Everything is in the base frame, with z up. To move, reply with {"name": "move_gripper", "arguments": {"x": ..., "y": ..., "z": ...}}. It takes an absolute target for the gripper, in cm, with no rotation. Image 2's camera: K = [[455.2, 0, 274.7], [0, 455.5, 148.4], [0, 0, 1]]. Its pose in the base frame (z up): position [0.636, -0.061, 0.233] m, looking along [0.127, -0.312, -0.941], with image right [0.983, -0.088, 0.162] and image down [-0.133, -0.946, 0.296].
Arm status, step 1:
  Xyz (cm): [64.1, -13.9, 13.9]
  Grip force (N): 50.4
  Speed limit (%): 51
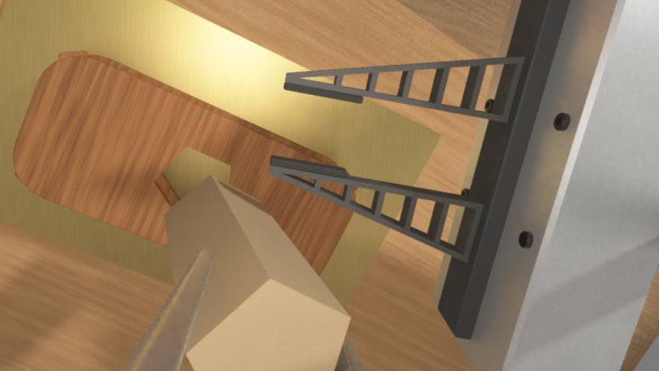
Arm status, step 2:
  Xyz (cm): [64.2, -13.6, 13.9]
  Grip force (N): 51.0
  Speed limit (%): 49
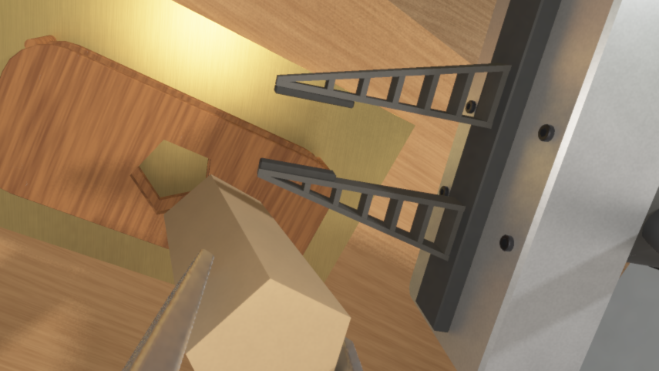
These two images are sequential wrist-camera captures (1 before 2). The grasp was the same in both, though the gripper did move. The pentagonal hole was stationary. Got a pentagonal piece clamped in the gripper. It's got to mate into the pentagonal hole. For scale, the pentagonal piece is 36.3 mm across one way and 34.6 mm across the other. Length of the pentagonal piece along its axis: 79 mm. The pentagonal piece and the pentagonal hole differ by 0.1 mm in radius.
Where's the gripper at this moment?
[64.2, -13.6, 13.9]
